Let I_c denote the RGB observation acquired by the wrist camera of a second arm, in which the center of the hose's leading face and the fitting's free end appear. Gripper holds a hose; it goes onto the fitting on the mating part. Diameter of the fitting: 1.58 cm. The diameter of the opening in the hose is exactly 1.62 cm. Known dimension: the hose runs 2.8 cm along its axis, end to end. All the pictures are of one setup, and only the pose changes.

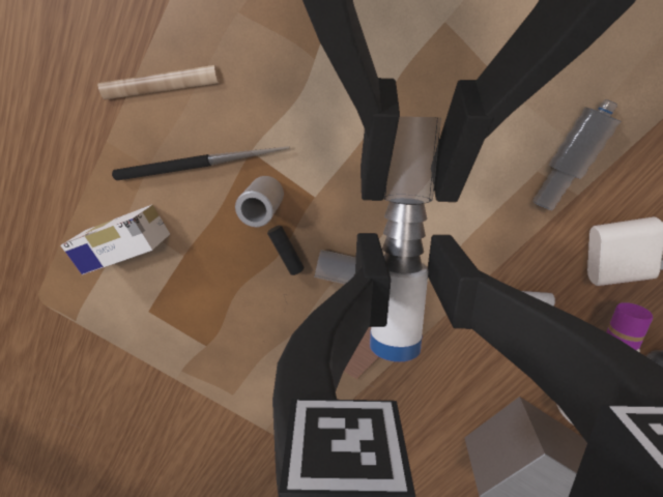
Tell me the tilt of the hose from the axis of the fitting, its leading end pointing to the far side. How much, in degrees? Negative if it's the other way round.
0
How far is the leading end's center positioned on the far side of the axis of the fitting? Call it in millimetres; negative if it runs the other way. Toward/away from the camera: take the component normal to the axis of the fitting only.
0.0
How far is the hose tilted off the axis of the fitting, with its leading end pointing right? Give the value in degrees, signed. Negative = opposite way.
0
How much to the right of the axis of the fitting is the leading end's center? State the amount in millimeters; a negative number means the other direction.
0.0
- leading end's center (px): [407, 198]
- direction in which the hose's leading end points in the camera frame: [-0.02, 0.95, 0.32]
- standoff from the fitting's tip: 0.9 mm

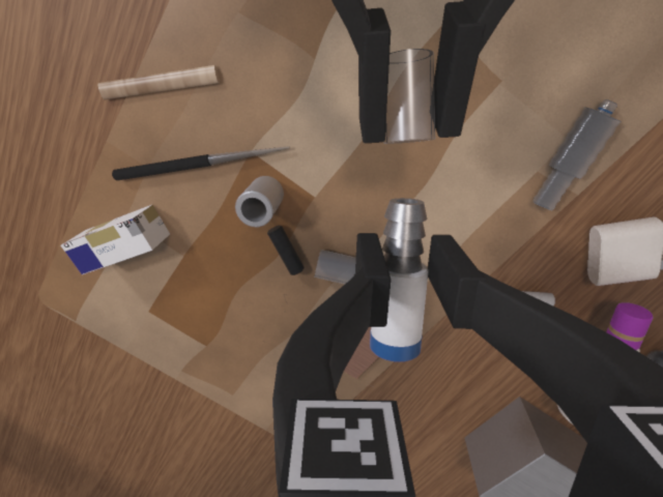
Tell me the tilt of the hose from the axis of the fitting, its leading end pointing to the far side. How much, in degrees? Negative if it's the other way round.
-6
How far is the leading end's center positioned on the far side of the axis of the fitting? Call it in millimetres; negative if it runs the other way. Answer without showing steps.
+4.3
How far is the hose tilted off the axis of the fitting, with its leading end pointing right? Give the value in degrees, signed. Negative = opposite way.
+6
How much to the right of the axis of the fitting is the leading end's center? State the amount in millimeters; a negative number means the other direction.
-0.9
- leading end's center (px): [409, 141]
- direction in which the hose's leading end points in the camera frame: [0.07, 0.98, 0.20]
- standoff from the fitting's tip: 20.9 mm

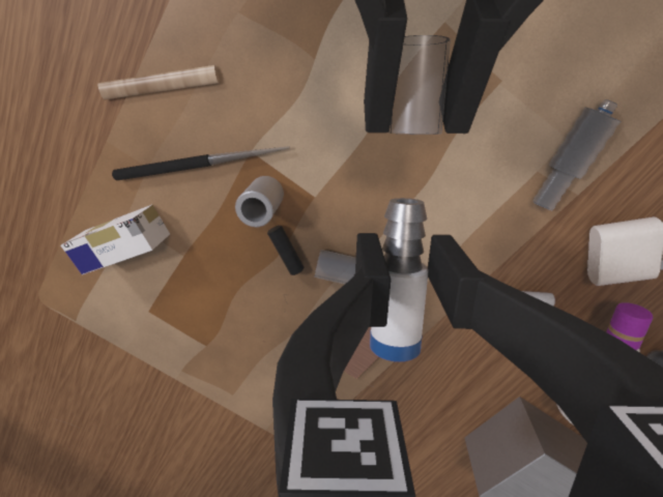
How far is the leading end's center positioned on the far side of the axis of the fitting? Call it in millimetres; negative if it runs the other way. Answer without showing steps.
-2.1
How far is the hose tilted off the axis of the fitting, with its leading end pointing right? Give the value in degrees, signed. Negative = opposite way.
+1
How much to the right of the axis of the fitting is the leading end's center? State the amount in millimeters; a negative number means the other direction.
+0.6
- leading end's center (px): [414, 133]
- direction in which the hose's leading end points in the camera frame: [-0.01, 0.95, 0.32]
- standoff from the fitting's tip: 24.0 mm

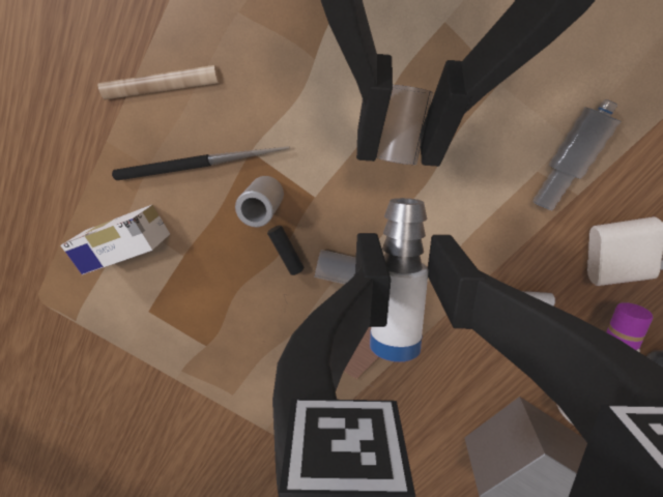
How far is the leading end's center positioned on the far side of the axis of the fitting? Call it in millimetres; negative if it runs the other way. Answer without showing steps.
+26.0
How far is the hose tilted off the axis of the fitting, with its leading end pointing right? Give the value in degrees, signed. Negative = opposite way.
-8
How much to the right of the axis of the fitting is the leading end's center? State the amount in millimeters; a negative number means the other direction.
-5.8
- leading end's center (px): [394, 160]
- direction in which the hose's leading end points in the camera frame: [-0.16, 0.94, 0.31]
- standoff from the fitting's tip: 11.7 mm

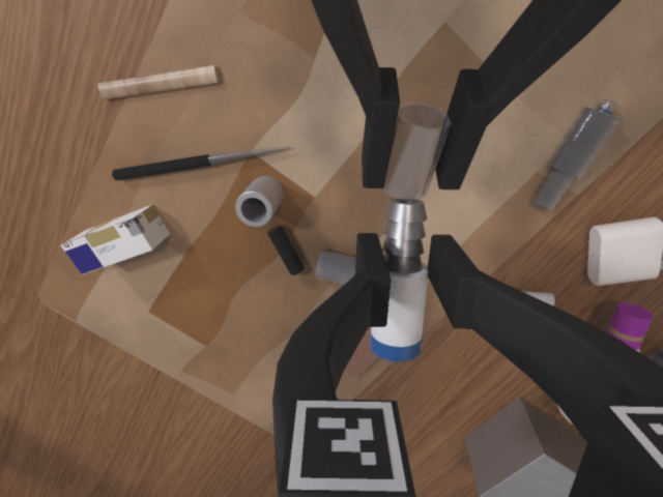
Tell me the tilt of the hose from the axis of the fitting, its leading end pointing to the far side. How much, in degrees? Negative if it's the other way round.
+25
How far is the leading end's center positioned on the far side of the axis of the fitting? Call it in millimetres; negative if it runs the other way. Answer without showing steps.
+7.3
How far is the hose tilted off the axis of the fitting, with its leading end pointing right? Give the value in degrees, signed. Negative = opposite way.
-11
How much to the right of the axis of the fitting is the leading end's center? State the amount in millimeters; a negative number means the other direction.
-1.8
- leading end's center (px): [403, 185]
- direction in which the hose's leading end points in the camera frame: [-0.12, 0.70, 0.70]
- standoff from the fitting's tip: 4.4 mm

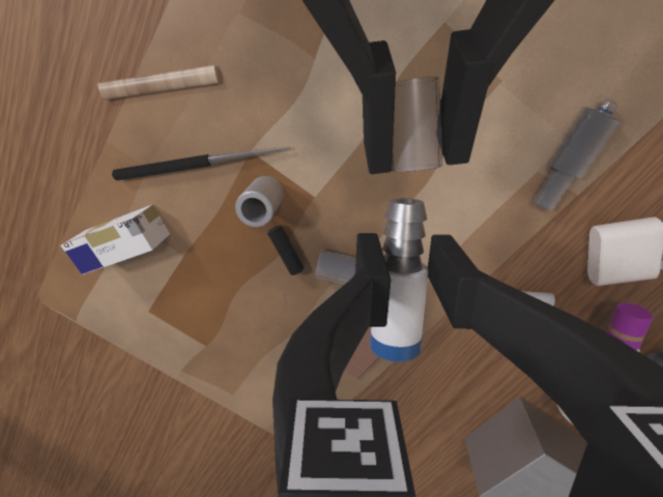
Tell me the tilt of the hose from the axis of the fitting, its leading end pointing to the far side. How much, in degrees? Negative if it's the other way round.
-1
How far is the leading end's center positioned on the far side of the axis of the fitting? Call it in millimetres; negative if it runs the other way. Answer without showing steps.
-1.0
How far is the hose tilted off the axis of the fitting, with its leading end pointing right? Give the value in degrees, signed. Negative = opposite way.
+8
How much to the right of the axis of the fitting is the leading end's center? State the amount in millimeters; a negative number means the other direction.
+2.2
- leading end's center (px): [416, 168]
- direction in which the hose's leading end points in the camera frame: [0.12, 0.95, 0.28]
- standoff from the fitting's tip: 12.2 mm

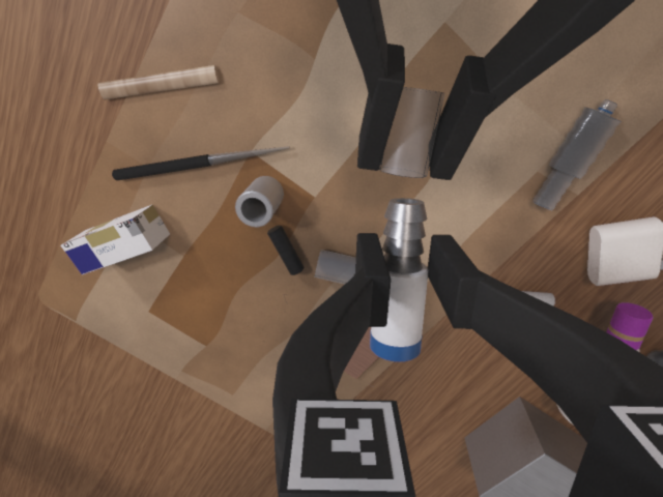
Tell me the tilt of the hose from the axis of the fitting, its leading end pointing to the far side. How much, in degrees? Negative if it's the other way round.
+1
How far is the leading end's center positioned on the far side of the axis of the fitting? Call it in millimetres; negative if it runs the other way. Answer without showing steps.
+3.6
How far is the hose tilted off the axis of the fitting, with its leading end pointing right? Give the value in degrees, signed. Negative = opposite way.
-7
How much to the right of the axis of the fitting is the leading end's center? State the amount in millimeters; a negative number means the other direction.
-2.6
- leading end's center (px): [401, 172]
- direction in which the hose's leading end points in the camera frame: [-0.13, 0.93, 0.35]
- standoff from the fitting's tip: 9.9 mm
